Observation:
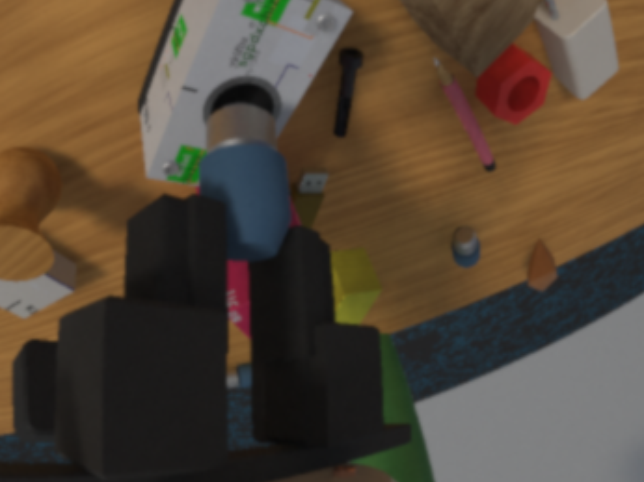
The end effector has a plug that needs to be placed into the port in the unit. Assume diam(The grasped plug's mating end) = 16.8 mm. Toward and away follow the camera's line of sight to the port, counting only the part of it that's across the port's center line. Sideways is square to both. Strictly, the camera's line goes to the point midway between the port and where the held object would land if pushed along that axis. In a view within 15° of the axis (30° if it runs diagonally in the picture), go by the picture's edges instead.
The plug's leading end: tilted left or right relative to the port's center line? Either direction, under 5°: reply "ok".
right
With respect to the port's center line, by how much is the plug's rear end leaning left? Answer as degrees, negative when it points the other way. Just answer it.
+14.6
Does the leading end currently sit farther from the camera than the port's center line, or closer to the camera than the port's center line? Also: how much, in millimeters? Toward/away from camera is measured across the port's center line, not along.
4.7 mm closer
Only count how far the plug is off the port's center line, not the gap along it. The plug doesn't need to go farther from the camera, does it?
Yes, it does.
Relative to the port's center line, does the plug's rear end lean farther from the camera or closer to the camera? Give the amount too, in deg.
15.9° farther
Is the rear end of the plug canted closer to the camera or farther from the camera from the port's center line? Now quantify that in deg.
15.9° farther
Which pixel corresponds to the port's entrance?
(242,110)
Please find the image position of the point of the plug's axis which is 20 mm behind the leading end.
(243,190)
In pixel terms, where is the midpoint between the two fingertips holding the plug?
(237,226)
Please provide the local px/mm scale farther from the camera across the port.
3.0
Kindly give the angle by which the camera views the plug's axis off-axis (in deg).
54.8
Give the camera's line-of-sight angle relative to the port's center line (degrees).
36.6
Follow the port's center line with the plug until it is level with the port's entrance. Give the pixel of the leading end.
(232,99)
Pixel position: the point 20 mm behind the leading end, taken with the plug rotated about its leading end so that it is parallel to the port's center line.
(260,170)
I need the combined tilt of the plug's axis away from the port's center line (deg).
21.5
